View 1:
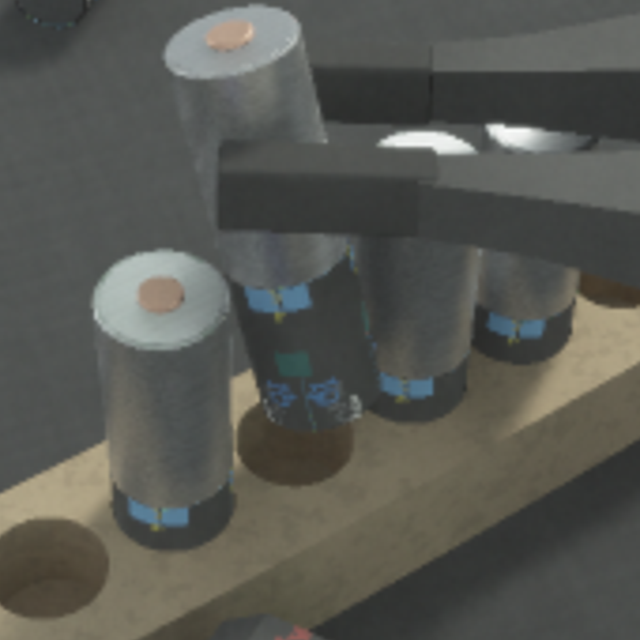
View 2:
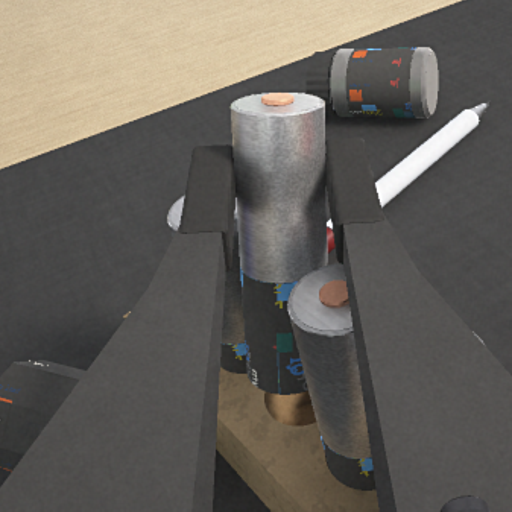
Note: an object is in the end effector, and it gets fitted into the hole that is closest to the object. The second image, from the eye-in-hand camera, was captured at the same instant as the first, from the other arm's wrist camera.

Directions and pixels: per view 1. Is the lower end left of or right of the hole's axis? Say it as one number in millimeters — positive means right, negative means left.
4.5
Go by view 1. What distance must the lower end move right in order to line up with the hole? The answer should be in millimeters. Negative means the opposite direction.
-4.5
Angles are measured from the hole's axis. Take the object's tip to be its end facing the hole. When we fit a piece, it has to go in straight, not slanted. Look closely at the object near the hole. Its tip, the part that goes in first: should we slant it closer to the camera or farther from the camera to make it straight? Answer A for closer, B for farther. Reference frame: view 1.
B
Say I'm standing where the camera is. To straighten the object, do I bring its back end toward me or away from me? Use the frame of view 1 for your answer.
Toward
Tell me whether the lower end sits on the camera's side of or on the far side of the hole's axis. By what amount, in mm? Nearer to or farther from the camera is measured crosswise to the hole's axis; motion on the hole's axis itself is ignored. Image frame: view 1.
1.5 mm to the camera's side
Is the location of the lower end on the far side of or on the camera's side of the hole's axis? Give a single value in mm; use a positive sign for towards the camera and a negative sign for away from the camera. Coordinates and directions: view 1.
1.5
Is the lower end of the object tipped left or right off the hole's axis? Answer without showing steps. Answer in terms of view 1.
right
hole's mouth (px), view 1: (294, 439)
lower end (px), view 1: (321, 392)
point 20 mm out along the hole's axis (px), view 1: (295, 364)
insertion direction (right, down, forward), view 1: [0.03, 0.69, 0.72]
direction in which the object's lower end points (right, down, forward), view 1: [0.24, 0.78, 0.57]
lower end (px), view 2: (288, 369)
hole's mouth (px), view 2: (302, 391)
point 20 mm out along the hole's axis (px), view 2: (289, 340)
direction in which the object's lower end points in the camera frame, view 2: [0.02, 0.95, 0.31]
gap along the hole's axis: 14.8 mm
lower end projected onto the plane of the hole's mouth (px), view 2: (298, 406)
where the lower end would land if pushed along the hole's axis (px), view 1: (320, 446)
